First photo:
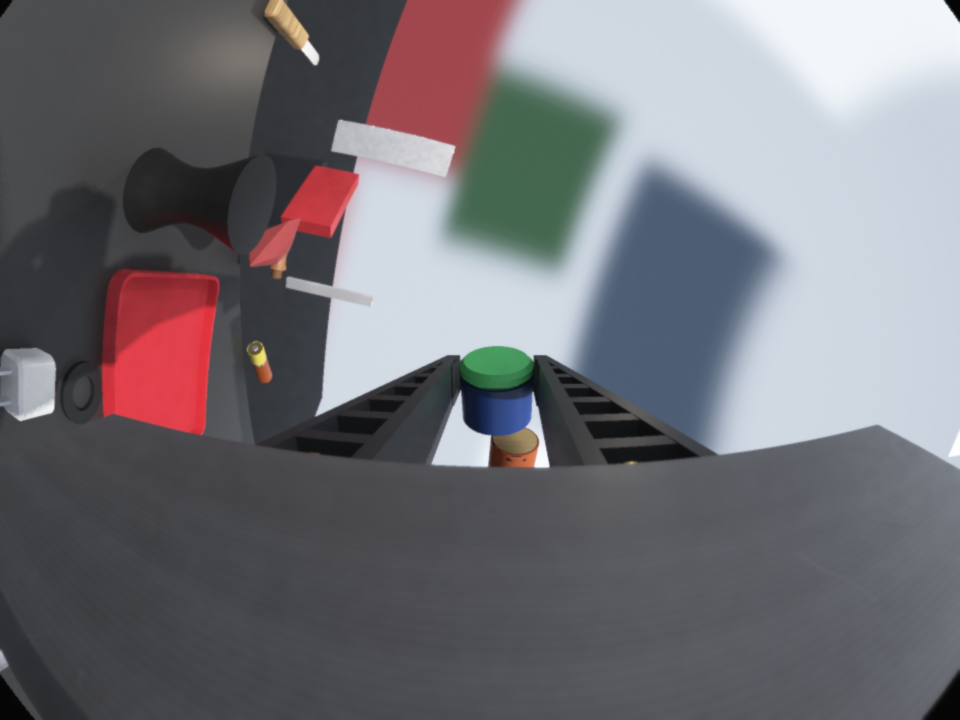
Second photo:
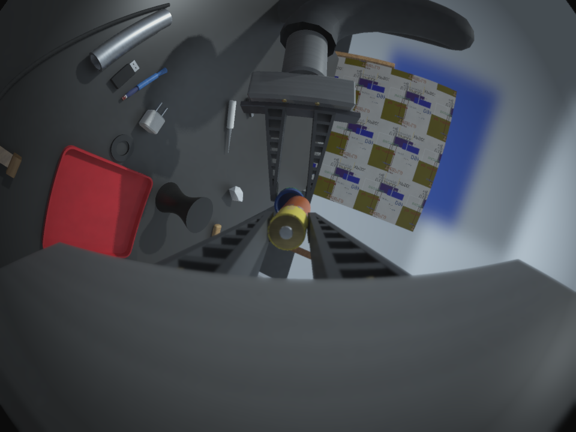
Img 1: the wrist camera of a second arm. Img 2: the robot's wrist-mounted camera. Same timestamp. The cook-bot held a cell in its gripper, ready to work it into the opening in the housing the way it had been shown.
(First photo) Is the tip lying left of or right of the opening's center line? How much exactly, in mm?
Right, 7.7 mm

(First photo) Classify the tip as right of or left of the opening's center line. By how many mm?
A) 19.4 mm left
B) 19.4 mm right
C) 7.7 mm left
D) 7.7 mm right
D

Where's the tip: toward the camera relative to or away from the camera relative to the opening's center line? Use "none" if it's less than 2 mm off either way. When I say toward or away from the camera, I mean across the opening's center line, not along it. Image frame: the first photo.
none

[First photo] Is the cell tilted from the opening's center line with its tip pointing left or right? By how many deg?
Right, 5°

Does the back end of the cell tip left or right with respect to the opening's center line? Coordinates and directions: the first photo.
Left
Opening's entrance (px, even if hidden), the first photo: x=497, y=414
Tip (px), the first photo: x=515, y=438
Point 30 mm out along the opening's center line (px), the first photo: x=497, y=468
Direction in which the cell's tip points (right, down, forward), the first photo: [0.06, -0.91, -0.42]
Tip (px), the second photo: x=298, y=208
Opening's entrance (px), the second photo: x=289, y=205
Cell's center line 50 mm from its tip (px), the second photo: x=290, y=222
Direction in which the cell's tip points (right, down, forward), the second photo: [0.14, -0.18, 0.97]
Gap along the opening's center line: 12.1 mm
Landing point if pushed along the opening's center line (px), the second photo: x=298, y=205
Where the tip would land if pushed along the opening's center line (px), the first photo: x=515, y=415
